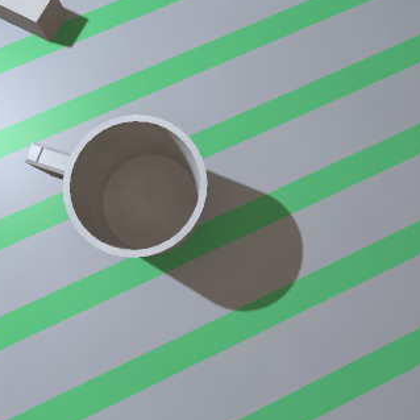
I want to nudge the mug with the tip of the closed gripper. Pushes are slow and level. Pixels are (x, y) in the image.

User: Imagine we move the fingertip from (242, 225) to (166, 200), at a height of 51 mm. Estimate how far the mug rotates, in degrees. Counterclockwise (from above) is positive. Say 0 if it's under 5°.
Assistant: 0

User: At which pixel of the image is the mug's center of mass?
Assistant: (135, 192)

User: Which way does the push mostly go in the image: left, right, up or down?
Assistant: left
